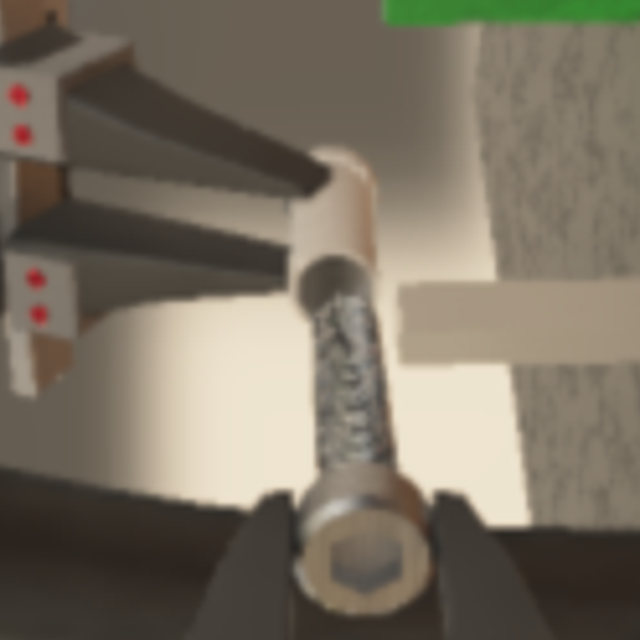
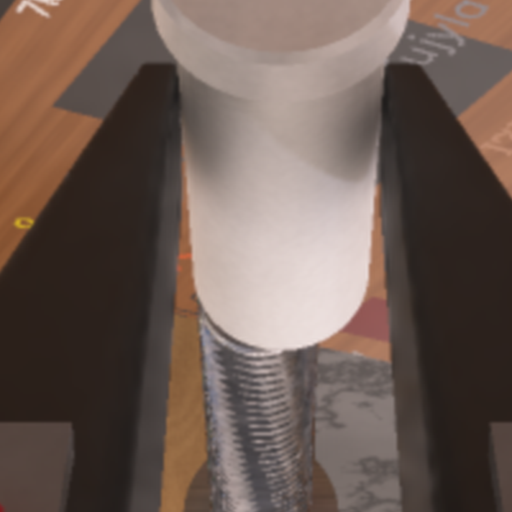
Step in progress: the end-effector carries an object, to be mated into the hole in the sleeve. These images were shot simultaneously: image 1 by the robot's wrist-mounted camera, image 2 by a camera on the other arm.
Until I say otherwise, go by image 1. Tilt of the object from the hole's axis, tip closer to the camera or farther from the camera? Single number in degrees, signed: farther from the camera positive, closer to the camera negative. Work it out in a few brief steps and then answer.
Tip at (345, 323)
50 mm back along its center line: (359, 487)
If it were straight, that would be at (352, 486)
The difference has a component of 1.5 px farther from the camera
At about 6.14 px/mm, that's 1.5 / 6.14 = 0.2 mm
Its rear end leans asin(0.2 / 50) = 0° that way
Answer: 0

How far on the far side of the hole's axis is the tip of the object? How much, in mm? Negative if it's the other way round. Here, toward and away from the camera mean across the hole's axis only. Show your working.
Image 1: tip at (345, 323), hole at (334, 289)
Image 2: tip at (258, 295), hole at (281, 268)
Let g be the gap along the axis, d the offset away from image 1's camera, and s the offset to the right in image 1
s ≈ 1.6 mm
In image 1 it looks 5.7 mm out along the axis: 0.43 g + 0.9 d - 0.01 s = 5.7
In image 2 it looks 2.5 mm out along the axis: 0.47 g - 0.04 d - 0.88 s = 2.5
Solving: g = 8.5 mm, d = 2.3 mm
Answer: 2.3
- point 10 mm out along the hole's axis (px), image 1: (335, 315)
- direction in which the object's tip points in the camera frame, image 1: [-0.02, -0.43, 0.90]
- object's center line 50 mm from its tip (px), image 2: (260, 487)
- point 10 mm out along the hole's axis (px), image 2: (281, 318)
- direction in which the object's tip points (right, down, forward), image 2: [0.00, -0.62, -0.78]
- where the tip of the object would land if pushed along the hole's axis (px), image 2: (257, 251)
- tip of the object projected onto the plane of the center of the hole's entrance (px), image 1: (344, 301)
